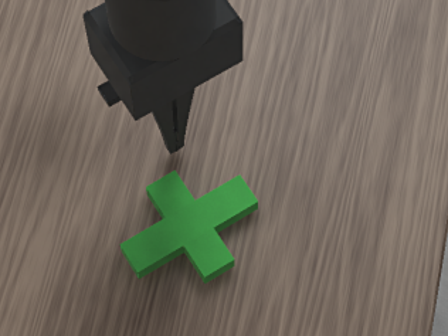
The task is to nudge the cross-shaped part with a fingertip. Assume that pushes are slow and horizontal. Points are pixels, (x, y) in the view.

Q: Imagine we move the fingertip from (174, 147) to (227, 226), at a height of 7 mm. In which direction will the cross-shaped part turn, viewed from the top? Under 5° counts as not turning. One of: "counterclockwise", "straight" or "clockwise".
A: clockwise
